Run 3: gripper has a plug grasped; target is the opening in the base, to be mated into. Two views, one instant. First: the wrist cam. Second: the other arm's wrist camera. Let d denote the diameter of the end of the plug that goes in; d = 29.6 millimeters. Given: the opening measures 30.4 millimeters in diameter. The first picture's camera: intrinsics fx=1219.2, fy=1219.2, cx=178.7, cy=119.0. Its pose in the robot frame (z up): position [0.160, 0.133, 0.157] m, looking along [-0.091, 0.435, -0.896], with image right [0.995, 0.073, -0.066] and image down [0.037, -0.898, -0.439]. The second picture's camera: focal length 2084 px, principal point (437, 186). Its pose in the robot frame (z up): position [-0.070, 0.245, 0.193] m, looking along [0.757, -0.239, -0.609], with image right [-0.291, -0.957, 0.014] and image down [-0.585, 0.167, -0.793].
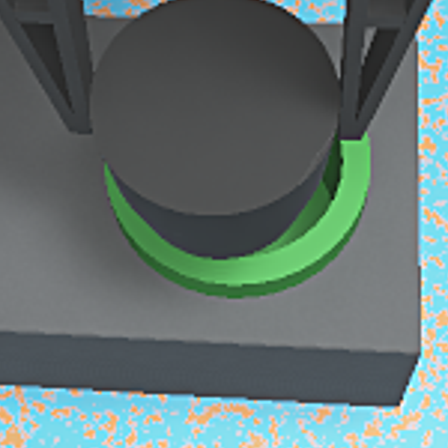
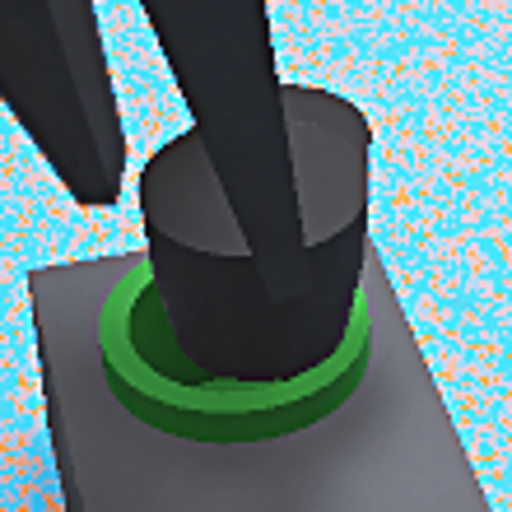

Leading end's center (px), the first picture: (221, 178)
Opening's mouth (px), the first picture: (236, 157)
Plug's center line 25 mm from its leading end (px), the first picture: (214, 98)
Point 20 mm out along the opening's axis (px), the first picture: (233, 94)
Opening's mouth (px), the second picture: (234, 319)
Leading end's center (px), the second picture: (261, 323)
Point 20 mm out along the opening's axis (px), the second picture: (228, 208)
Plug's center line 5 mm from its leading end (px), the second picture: (259, 296)
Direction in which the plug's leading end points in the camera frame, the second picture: [-0.01, 0.79, 0.61]
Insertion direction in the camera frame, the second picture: [-0.01, 0.79, 0.61]
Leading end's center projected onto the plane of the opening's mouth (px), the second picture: (261, 323)
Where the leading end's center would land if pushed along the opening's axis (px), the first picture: (221, 178)
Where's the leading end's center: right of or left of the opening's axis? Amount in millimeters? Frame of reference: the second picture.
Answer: Right, 3.7 mm
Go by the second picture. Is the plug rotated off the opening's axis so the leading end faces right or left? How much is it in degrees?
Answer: 0.0°
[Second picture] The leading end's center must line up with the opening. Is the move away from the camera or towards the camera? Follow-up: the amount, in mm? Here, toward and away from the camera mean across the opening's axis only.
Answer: Away, 1.4 mm
